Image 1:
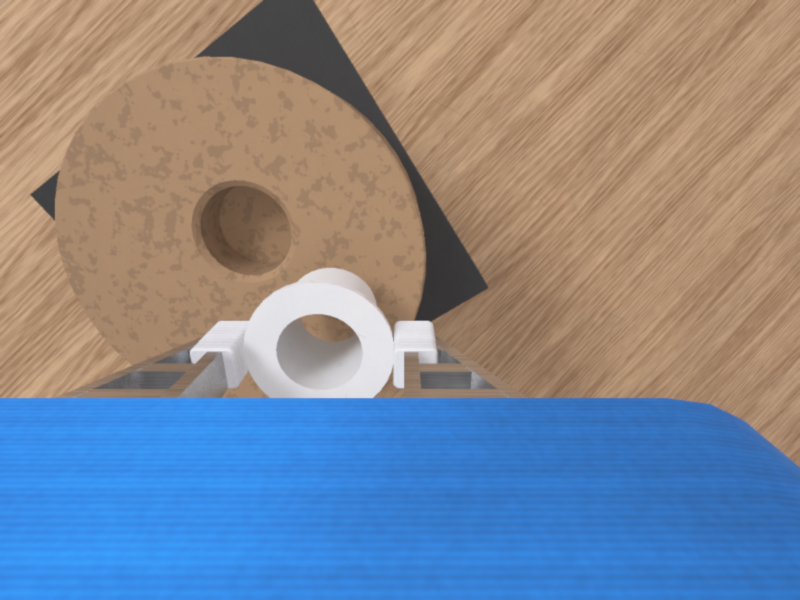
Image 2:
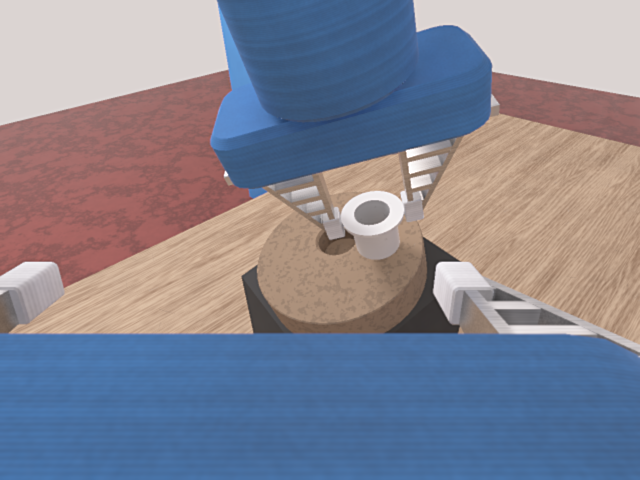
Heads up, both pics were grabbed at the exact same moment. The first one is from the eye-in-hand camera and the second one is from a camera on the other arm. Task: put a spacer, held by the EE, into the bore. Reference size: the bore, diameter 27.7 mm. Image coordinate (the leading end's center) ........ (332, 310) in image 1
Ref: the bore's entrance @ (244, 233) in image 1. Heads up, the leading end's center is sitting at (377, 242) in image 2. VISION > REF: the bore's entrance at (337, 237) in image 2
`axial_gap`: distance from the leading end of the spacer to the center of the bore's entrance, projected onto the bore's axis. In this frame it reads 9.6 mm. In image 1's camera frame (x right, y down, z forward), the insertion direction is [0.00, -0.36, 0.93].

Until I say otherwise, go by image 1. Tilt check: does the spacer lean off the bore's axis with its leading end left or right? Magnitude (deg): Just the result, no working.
left, 2 degrees
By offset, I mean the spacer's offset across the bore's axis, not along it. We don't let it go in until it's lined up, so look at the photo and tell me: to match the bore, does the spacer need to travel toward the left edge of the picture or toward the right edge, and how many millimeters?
Toward the left edge, 26.9 mm
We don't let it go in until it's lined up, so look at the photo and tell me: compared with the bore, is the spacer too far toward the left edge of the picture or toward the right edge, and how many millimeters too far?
Toward the right edge, 26.9 mm
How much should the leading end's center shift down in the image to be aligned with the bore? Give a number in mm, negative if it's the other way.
-21.1
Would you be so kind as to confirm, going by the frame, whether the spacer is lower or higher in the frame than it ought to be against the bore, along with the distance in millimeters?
Lower, 21.1 mm
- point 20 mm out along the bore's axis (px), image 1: (216, 250)
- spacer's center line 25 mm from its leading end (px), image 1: (320, 350)
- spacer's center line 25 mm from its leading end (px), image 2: (372, 213)
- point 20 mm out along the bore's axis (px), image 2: (329, 217)
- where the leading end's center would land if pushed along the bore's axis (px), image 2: (380, 252)
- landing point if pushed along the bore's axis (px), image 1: (337, 298)
